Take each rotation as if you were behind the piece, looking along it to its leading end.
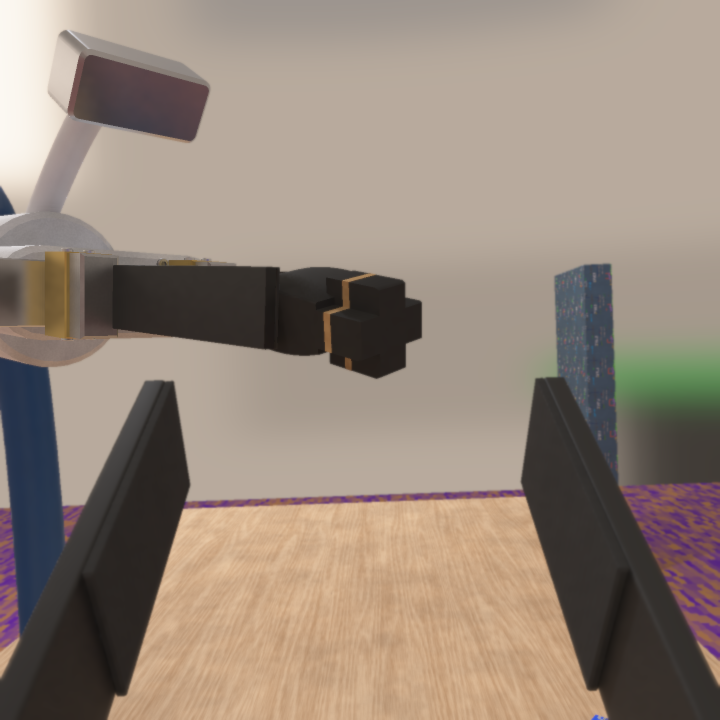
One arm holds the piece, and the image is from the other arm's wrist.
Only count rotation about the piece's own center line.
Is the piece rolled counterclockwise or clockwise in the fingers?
Clockwise

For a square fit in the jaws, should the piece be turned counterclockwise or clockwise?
Counterclockwise
